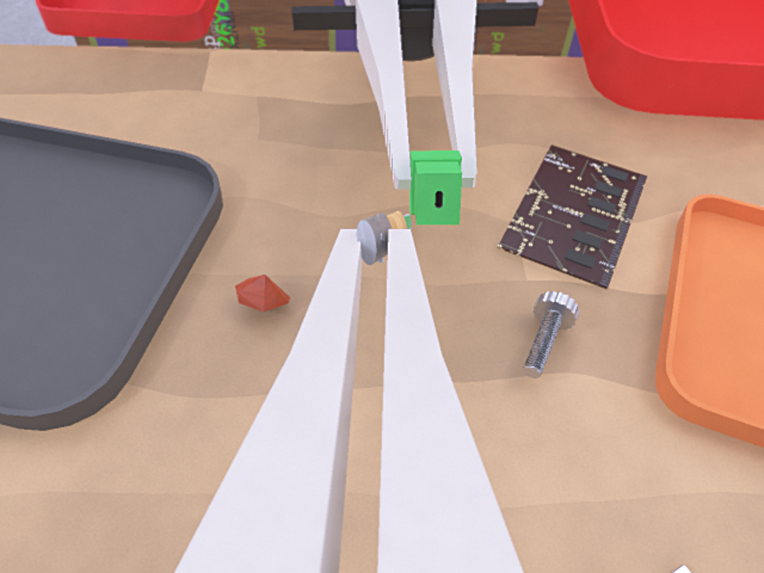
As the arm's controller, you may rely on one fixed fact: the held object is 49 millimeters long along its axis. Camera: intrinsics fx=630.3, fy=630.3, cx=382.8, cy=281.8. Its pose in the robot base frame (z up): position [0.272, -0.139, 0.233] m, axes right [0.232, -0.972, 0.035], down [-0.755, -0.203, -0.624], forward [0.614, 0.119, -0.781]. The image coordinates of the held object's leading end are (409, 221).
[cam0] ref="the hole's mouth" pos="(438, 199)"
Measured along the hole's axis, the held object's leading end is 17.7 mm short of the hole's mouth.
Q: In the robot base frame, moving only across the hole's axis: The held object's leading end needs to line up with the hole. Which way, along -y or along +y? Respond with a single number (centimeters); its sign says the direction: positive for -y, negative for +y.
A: 1.1

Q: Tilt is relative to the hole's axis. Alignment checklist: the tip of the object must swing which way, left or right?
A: left

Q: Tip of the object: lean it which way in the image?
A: Left

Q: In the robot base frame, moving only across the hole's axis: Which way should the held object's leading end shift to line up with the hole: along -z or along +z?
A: +z

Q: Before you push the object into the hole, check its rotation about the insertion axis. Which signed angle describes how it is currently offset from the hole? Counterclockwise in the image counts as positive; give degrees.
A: +11°

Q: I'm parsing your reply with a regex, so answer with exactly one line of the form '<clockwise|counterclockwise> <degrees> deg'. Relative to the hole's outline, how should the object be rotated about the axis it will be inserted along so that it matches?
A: clockwise 11 deg

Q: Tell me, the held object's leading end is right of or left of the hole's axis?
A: left

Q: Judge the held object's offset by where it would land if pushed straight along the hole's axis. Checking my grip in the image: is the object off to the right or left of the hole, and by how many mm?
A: Left, 11 mm

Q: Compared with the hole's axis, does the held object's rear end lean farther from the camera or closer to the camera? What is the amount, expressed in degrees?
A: closer, 18°

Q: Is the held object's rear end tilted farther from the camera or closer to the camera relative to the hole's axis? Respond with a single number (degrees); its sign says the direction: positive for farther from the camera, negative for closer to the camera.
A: -18

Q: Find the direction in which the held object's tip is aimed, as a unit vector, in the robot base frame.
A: [0.79, -0.10, -0.60]

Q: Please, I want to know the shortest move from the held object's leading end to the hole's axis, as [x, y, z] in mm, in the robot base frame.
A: [3.3, -10.9, 1.5]

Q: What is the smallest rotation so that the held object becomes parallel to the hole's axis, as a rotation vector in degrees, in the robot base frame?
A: [10, -12, 15]

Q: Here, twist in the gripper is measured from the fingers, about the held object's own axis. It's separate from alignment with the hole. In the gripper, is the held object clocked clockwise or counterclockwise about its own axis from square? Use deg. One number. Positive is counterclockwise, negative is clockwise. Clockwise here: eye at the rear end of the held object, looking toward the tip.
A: 10

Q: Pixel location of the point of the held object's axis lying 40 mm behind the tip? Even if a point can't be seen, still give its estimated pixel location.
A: (376, 238)

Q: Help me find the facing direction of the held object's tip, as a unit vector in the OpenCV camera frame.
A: [0.26, -0.20, 0.94]

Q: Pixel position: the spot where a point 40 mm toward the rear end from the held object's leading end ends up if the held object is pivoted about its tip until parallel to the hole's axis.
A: (415, 275)

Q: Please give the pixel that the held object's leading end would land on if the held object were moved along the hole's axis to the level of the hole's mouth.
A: (406, 203)

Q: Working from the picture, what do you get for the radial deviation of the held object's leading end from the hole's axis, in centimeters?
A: 1.2 cm
